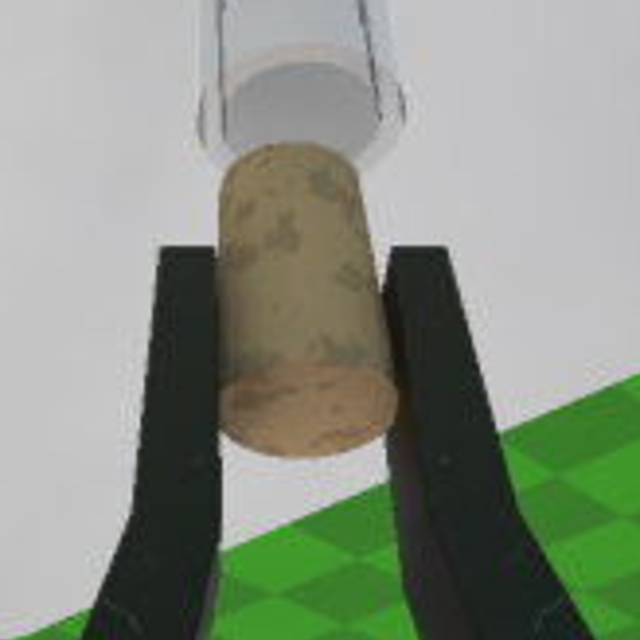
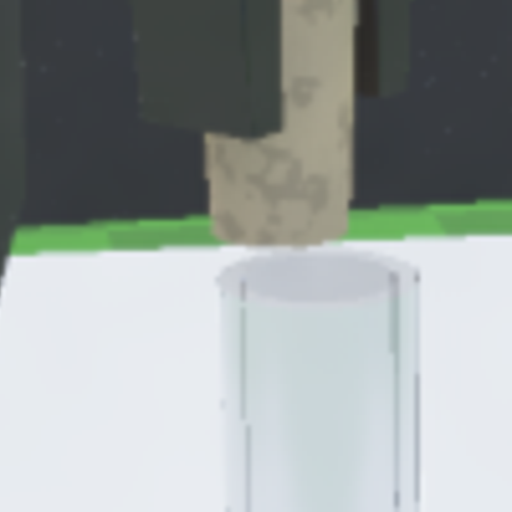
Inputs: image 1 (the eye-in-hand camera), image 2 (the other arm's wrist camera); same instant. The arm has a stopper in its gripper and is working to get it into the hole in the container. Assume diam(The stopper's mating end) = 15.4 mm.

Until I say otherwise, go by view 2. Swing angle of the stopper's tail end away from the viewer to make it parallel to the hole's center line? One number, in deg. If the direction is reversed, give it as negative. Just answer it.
0
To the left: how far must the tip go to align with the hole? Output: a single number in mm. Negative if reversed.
-4
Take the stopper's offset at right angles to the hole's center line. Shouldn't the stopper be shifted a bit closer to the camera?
Yes
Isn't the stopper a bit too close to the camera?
No
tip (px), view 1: (289, 191)
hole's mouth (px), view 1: (300, 122)
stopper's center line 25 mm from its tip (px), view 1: (305, 399)
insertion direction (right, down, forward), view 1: [0.00, -0.79, 0.62]
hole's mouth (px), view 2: (318, 277)
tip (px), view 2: (280, 229)
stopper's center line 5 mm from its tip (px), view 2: (279, 182)
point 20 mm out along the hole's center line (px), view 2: (315, 88)
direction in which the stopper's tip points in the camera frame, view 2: [0.02, 0.97, 0.23]
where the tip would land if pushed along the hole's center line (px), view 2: (280, 265)
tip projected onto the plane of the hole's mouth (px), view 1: (287, 163)
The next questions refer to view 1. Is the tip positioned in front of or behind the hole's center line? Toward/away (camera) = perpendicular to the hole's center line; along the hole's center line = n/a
behind
